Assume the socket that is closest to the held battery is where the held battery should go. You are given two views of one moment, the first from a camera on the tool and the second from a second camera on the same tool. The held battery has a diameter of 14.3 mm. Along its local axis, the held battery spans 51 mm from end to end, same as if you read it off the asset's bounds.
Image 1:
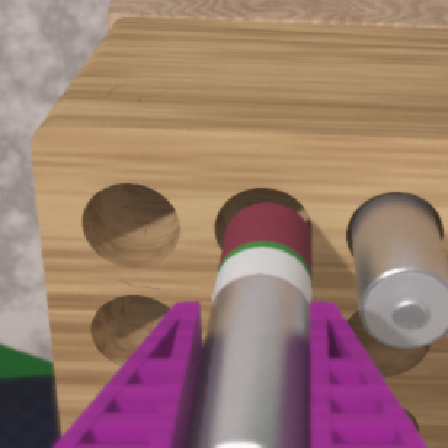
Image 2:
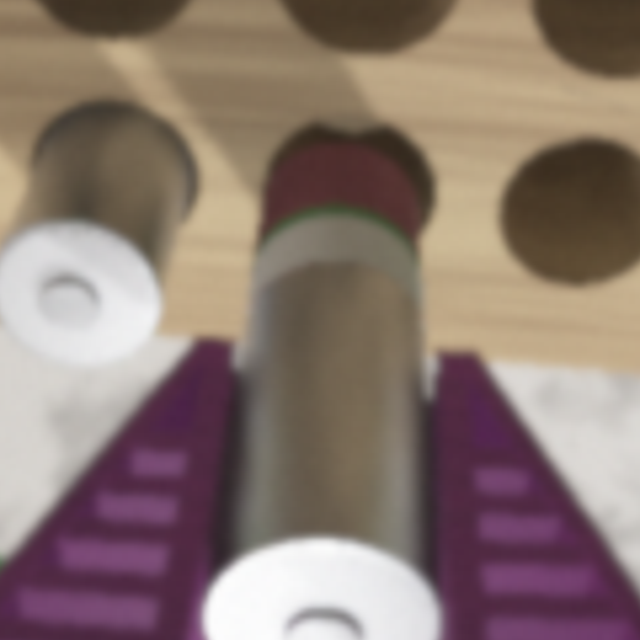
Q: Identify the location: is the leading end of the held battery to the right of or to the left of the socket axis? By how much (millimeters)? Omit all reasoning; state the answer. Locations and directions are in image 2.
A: Left, 1.0 mm

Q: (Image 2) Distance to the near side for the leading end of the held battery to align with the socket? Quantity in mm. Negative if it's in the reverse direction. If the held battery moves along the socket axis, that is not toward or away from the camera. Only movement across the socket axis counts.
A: 0.2

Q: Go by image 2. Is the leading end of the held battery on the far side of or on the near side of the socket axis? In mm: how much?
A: Far side, 0.2 mm

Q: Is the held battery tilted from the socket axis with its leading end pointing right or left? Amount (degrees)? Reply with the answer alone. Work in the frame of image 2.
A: Left, 1°
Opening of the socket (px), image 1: (263, 230)
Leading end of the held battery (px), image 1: (268, 239)
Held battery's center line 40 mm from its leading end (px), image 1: (250, 425)
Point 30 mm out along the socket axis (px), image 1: (252, 351)
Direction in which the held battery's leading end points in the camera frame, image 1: [0.01, -0.39, 0.92]
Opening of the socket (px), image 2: (349, 193)
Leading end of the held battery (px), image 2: (338, 211)
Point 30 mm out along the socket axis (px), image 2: (342, 394)
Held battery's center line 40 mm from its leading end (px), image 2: (328, 515)
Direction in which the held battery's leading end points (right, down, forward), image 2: [0.09, -0.60, 0.79]
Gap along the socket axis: 3.0 mm
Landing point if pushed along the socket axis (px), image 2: (339, 194)
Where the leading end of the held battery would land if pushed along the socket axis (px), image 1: (269, 229)
